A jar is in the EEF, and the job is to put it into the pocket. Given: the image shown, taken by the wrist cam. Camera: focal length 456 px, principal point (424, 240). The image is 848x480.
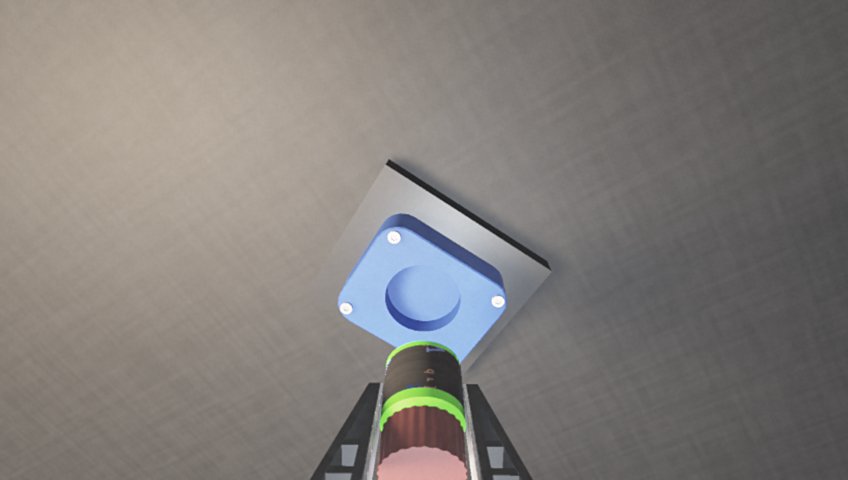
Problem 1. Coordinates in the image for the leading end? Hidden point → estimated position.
(423, 363)
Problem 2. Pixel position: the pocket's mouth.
(422, 299)
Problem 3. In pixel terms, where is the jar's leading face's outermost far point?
(420, 385)
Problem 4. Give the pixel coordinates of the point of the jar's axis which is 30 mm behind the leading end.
(422, 449)
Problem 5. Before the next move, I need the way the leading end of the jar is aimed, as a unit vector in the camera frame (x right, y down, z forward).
[0.01, -0.50, 0.87]
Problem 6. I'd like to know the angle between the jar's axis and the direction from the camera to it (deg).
45°
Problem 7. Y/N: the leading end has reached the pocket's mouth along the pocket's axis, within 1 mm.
no
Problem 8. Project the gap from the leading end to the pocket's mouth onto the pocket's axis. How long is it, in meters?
0.0458 m
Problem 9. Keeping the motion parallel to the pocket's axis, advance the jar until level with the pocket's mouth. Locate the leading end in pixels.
(430, 293)
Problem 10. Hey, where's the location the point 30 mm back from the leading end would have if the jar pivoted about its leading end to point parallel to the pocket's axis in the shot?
(416, 438)
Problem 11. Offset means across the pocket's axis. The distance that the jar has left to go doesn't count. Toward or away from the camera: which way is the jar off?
Toward the camera
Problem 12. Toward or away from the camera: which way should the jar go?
Away from the camera
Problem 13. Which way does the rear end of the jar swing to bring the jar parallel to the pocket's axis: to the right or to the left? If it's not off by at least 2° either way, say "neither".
left
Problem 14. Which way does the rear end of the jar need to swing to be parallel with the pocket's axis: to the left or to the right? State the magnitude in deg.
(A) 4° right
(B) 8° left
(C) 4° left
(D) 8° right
C
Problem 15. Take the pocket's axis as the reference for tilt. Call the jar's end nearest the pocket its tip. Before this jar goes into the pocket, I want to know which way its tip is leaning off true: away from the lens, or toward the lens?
Toward the lens
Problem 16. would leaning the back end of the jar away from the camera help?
no
